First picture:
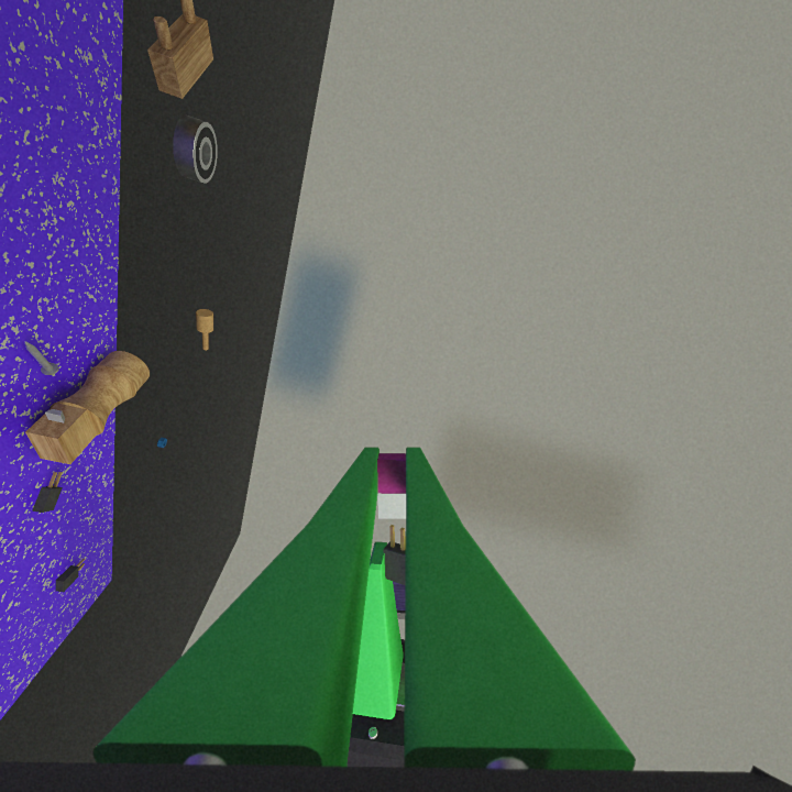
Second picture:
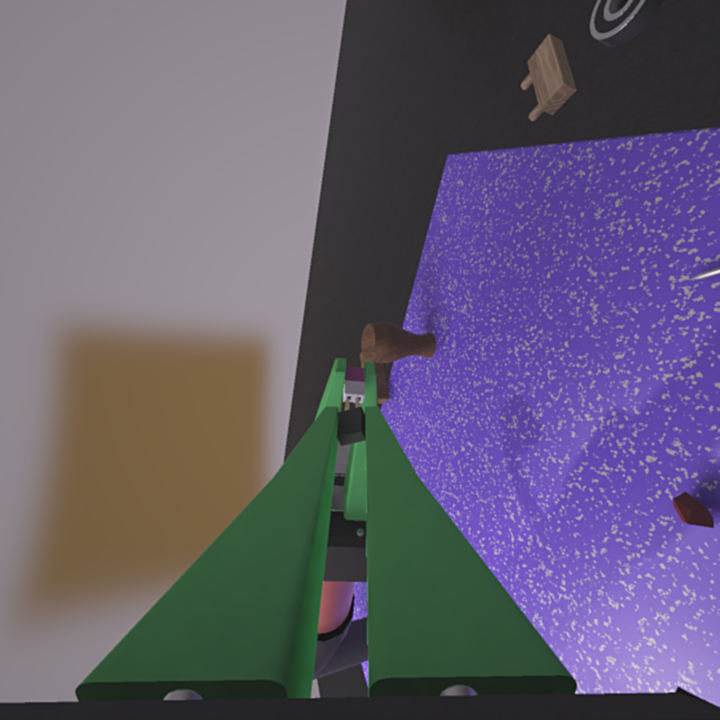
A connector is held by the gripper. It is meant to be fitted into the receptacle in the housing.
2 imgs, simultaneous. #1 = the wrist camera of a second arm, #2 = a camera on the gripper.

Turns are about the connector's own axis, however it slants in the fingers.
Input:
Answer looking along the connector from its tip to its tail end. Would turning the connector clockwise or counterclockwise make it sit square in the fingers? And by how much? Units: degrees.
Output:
counterclockwise, 17°
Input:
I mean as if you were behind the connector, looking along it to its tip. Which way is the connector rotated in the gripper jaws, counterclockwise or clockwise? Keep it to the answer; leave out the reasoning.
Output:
counterclockwise
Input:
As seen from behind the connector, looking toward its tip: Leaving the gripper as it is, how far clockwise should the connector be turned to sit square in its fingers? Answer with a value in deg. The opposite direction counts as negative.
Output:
17
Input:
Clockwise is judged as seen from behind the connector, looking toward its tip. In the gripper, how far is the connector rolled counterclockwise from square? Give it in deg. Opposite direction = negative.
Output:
17
